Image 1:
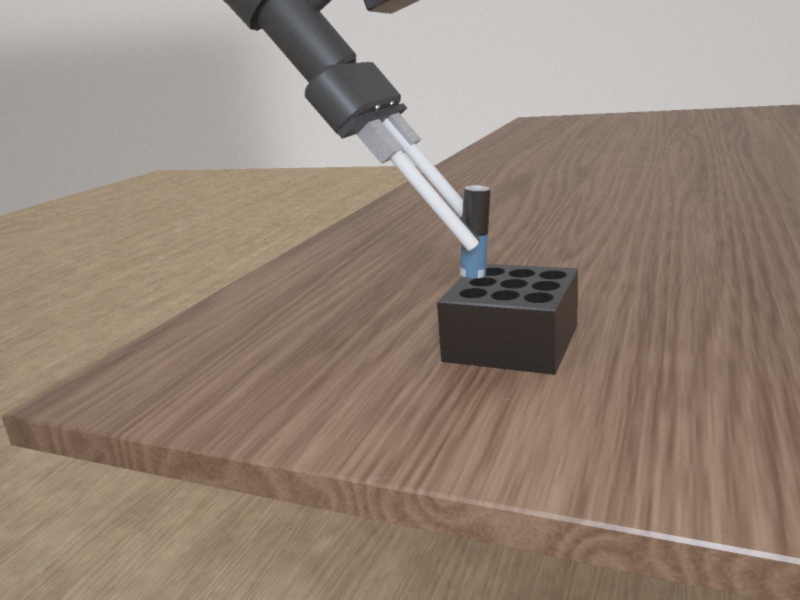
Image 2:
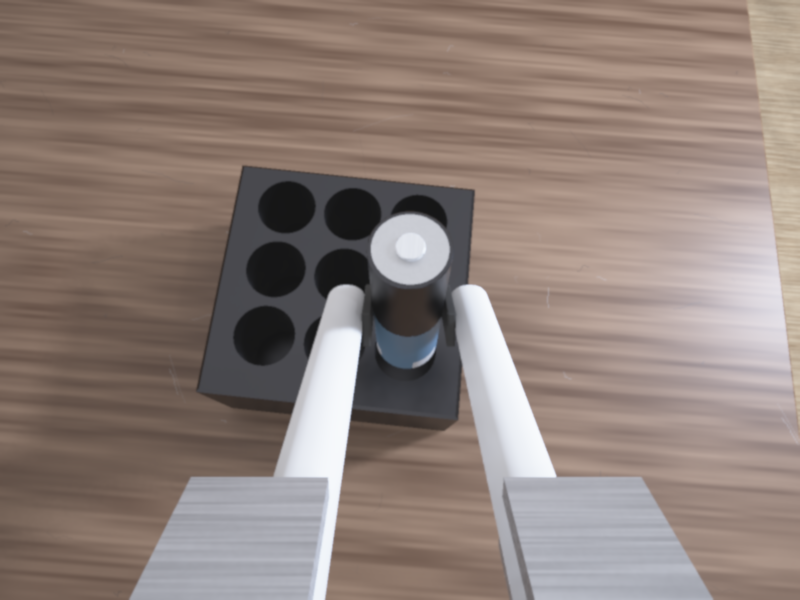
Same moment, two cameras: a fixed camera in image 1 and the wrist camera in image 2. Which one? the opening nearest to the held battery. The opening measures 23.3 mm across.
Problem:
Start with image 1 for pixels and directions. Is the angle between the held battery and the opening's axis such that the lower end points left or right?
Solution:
left
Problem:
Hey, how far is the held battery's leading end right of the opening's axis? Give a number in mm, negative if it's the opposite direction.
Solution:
0
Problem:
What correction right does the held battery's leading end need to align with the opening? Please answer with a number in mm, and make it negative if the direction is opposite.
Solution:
0
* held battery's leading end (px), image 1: (472, 274)
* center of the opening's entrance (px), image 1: (473, 293)
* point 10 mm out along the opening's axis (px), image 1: (472, 281)
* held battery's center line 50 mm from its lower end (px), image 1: (475, 213)
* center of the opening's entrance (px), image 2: (405, 350)
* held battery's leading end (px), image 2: (406, 339)
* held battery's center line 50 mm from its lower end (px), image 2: (408, 282)
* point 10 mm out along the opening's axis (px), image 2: (406, 344)
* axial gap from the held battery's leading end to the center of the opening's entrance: 16 mm
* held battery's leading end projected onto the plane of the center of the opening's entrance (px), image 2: (405, 349)
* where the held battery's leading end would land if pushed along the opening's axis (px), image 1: (473, 293)
